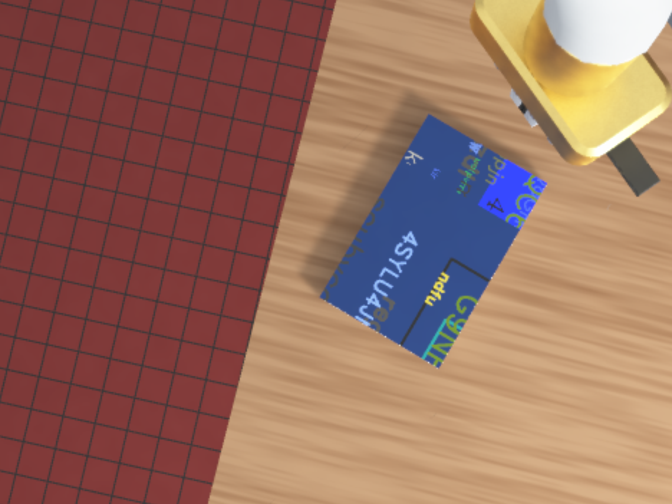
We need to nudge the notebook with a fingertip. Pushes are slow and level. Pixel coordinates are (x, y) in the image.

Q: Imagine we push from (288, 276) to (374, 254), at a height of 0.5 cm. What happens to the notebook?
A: It slides, and turns counterclockwise by about 15° (seen from above).
